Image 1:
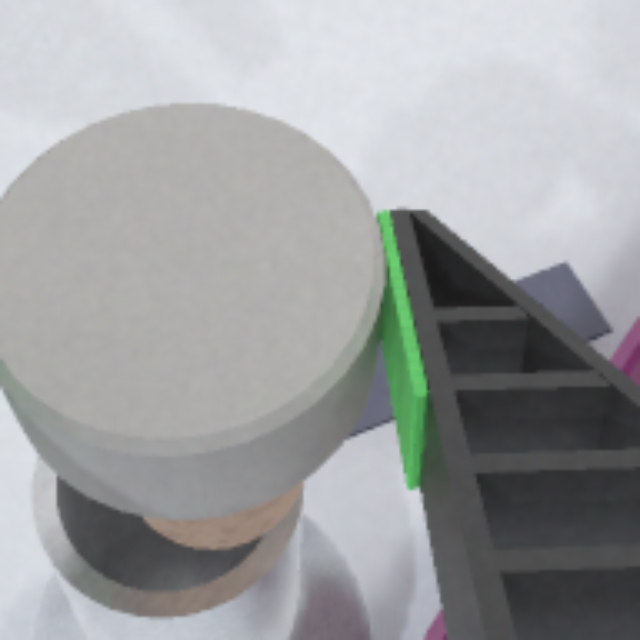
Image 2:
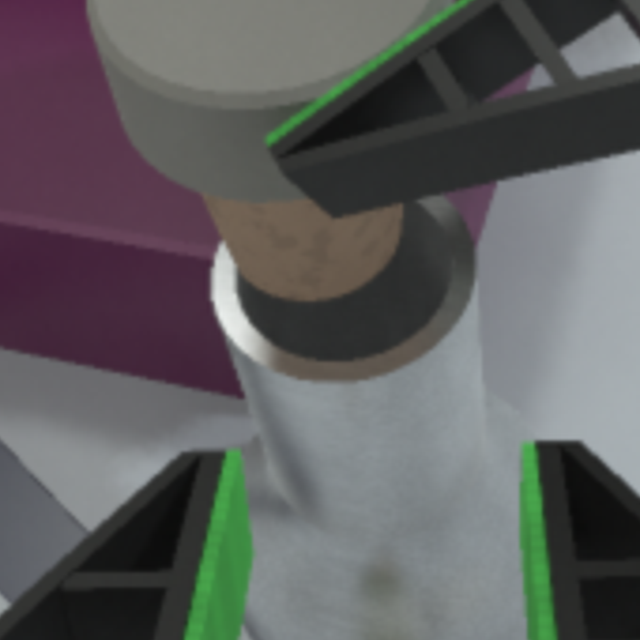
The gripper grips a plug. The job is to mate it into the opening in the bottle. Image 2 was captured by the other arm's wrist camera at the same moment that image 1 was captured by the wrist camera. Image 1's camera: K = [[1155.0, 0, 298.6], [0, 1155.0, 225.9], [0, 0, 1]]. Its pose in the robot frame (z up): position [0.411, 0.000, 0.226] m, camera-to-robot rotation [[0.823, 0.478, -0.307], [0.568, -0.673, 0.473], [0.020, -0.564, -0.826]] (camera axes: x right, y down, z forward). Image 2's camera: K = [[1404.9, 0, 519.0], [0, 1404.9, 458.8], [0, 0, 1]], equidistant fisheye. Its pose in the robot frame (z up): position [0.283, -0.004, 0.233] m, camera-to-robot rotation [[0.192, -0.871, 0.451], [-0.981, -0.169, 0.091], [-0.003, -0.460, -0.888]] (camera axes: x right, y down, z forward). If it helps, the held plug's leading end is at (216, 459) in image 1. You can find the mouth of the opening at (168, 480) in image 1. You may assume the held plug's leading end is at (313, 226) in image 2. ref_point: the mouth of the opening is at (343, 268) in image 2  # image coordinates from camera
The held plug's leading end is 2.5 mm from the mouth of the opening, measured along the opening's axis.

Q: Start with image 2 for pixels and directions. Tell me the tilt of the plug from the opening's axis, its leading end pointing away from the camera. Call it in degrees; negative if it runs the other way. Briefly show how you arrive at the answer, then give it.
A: If it were straight, the plug would be seen about 38° from end-on
It's seen about 36° from end-on
Its top leans 38 - 36 = 2° nearer to the camera, so its leading end points further from the camera
Final answer: 2

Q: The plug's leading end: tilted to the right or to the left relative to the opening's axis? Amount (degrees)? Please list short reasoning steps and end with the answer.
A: Leading end at (313, 226)
30 mm back along its center line: (282, 56)
If it were straight, that would be at (278, 50)
The difference has a component of 3.5 px to the right
At about 9.89 px/mm, that's 3.5 / 9.89 = 0.4 mm
Its top leans asin(0.4 / 30) = 1° that way, so its leading end points to the left
Final answer: 1° left

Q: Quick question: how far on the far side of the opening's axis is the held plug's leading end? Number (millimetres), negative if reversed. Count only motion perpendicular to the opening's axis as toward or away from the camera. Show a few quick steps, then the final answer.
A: Image 2: leading end at (313, 226), opening at (343, 268)
Image 1: leading end at (216, 459), opening at (168, 480)
Let g be the gap along the axis, d the offset away from image 2's camera, and s the offset to the right in image 2
s ≈ -2.5 mm
In image 2 it looks 5.6 mm out along the axis: 0.59 g + 0.81 d + 0.01 s = 5.6
In image 1 it looks 5.7 mm across the axis (right is positive): 0.91 d - 0.41 s = 5.7
Solving: g = 2.5 mm, d = 5.1 mm
Final answer: 5.1
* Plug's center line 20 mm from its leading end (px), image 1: (201, 381)
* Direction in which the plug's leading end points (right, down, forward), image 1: [0.02, 0.56, 0.83]
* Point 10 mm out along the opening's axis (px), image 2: (333, 216)
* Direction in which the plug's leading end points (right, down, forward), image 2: [-0.02, 0.43, 0.90]
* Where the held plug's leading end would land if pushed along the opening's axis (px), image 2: (316, 238)
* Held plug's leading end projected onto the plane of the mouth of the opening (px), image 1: (216, 468)

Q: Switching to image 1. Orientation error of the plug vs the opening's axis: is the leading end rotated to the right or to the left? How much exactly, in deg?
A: 2° right

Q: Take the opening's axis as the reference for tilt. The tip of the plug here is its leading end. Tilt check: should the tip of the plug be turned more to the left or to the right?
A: left
